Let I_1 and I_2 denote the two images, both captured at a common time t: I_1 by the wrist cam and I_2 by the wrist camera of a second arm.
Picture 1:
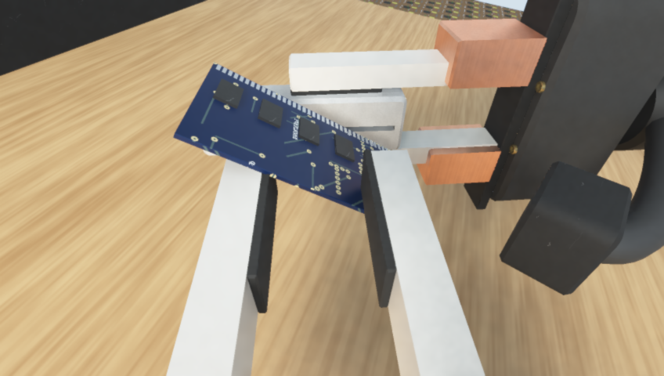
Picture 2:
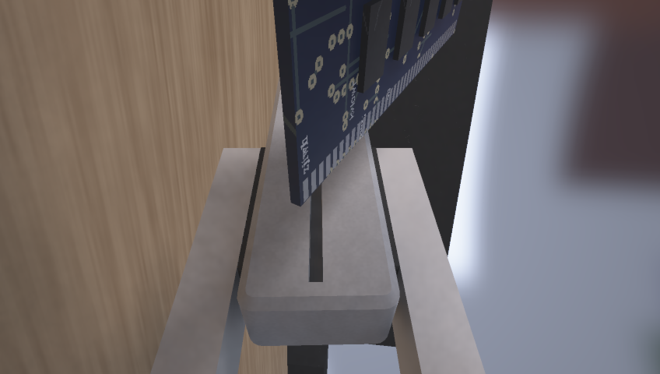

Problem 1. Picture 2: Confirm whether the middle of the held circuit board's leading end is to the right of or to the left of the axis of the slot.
right
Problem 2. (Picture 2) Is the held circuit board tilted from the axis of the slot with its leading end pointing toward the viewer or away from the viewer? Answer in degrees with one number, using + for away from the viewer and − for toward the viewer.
-0.7
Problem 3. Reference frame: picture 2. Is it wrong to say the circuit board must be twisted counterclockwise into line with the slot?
No
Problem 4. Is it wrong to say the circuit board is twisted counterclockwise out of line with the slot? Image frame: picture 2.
Yes
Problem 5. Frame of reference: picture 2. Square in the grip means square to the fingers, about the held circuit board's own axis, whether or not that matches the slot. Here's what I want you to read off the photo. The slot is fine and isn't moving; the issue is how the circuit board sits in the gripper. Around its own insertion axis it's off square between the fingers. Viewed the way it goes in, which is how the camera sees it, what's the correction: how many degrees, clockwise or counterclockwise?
30.8 degrees counterclockwise
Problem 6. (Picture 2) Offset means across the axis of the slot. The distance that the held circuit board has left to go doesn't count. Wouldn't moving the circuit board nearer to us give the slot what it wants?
No
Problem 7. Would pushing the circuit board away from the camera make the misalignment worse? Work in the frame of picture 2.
No
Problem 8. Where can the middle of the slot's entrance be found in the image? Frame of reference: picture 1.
x=304, y=130
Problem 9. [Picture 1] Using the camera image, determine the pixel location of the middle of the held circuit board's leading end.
x=321, y=117
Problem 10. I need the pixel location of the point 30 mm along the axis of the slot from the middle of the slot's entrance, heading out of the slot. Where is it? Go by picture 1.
x=303, y=171
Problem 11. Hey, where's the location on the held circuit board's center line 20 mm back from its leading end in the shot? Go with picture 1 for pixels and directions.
x=322, y=148
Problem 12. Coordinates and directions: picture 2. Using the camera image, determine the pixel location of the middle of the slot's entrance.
x=316, y=144
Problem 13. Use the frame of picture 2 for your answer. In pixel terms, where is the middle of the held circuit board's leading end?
x=403, y=86
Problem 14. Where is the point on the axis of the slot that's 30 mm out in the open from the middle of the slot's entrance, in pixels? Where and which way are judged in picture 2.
x=315, y=28
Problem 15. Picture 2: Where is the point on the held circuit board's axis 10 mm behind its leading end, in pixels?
x=411, y=38
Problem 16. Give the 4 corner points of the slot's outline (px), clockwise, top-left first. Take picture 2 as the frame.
x=313, y=77, x=320, y=77, x=323, y=277, x=308, y=277
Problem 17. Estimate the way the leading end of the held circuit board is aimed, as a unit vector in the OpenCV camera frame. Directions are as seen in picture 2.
[-0.01, 0.75, 0.66]
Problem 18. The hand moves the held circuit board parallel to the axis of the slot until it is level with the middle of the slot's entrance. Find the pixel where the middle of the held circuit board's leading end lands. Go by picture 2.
x=389, y=161
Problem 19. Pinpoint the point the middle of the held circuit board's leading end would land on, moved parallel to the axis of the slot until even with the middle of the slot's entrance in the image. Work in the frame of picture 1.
x=319, y=92
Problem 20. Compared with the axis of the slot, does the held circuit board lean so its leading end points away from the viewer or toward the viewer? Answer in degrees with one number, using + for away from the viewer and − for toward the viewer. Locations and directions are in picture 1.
-0.3
